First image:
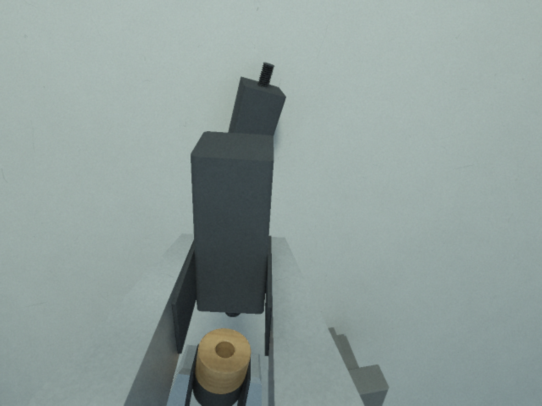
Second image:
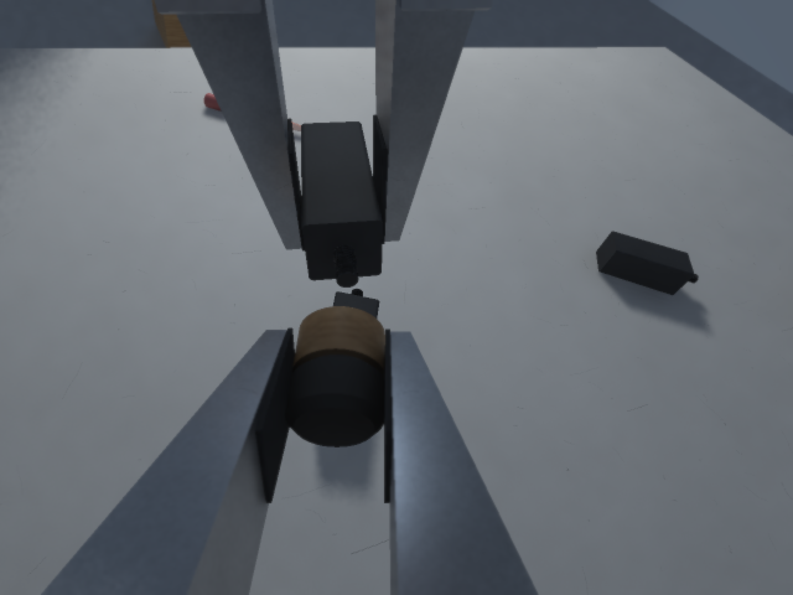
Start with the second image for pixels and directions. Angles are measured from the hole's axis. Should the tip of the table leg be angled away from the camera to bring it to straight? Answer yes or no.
no

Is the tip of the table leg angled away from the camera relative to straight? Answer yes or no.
yes

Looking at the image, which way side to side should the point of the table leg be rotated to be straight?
Left

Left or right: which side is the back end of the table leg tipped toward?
Left

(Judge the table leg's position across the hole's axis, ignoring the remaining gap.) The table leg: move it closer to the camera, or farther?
Closer
